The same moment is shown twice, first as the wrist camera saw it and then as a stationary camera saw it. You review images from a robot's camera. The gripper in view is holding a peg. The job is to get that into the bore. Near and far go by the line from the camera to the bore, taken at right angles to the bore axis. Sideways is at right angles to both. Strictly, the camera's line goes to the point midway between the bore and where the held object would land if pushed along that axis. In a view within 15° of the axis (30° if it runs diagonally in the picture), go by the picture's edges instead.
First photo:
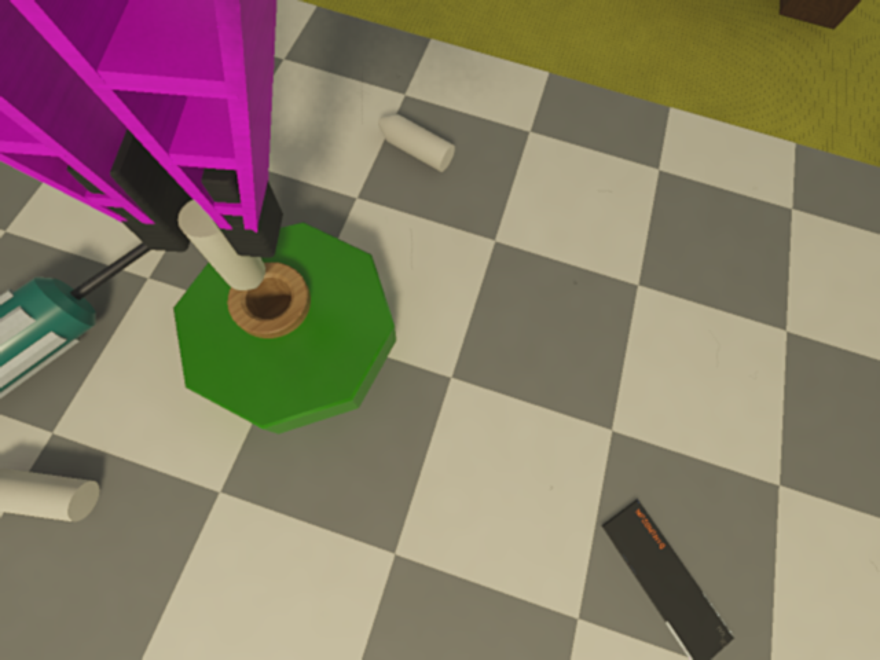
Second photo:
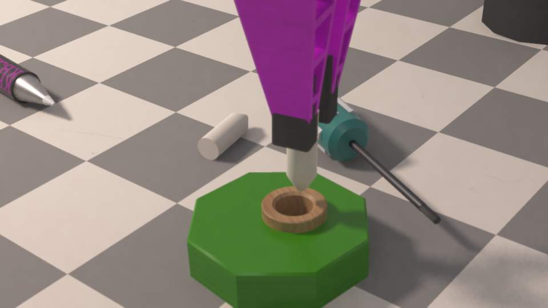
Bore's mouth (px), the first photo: (267, 296)
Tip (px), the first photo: (253, 283)
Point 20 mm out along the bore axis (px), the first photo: (243, 267)
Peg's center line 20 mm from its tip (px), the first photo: (227, 248)
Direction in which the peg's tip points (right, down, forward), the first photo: [-0.07, 0.36, 0.93]
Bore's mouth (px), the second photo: (294, 203)
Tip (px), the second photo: (301, 188)
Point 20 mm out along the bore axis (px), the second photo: (293, 157)
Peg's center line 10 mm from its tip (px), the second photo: (301, 166)
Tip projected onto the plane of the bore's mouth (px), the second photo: (301, 200)
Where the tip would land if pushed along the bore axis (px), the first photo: (259, 290)
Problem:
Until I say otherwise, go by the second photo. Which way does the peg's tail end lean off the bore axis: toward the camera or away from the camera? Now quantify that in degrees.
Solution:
1 degree toward
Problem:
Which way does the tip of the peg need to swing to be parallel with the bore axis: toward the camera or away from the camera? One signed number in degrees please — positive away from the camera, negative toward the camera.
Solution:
-1
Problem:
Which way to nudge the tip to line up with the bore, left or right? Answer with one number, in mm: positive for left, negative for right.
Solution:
2.8
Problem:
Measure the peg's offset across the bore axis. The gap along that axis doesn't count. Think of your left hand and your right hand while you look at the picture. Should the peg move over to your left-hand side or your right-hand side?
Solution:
It should move over to the left-hand side.
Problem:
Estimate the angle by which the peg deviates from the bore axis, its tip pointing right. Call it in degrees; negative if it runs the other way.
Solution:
-2
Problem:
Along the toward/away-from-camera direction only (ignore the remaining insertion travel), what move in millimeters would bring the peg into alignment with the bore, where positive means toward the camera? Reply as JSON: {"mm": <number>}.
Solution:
{"mm": 1.9}
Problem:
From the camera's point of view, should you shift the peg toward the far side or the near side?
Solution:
The near side
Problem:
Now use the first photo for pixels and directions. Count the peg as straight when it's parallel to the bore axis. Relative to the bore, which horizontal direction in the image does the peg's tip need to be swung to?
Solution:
Right
